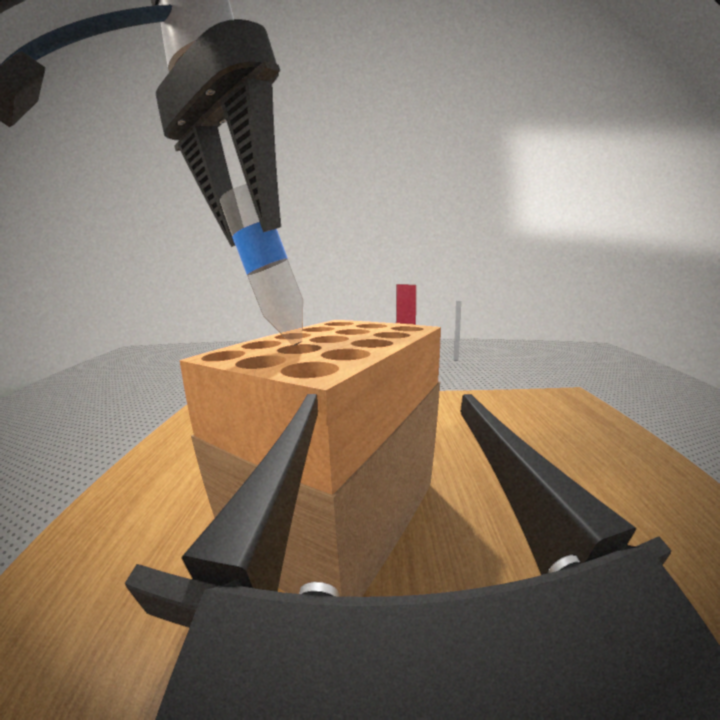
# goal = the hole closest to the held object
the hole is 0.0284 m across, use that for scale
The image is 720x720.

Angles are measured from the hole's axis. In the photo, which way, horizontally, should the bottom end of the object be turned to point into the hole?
Left
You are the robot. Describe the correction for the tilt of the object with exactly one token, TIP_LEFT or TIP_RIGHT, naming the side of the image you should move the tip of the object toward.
TIP_LEFT
